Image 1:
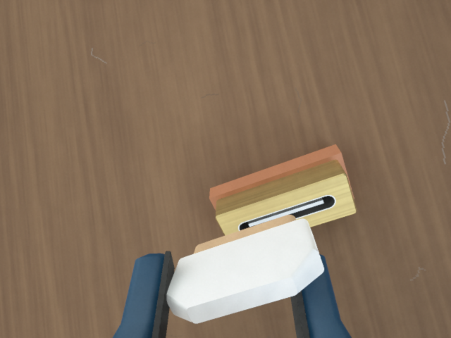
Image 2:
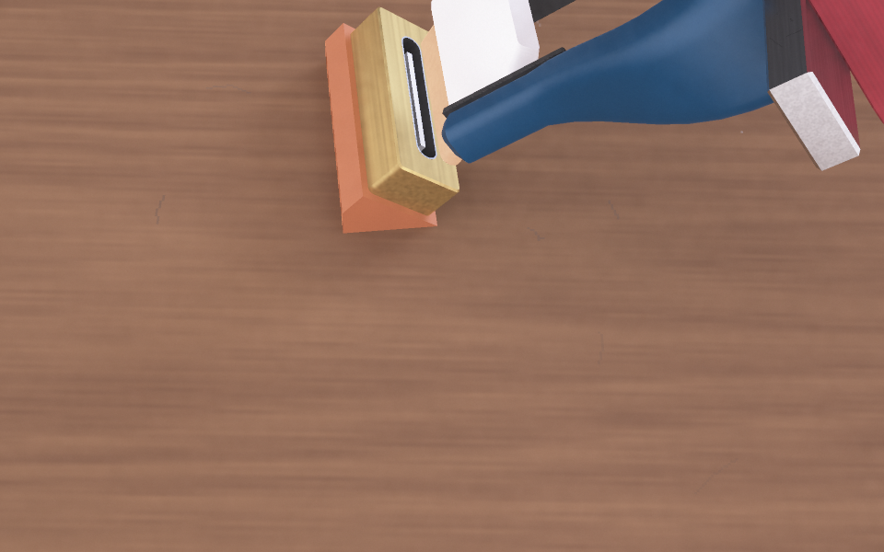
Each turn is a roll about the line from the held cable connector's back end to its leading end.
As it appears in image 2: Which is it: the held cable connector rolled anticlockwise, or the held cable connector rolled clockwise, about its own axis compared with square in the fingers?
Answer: anticlockwise
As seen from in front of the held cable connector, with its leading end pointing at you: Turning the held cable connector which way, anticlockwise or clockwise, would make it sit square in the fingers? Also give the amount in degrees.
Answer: anticlockwise, 21 degrees
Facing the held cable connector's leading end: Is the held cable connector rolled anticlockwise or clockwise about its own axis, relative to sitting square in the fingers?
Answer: clockwise
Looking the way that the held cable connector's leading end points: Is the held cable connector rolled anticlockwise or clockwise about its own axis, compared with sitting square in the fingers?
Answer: anticlockwise
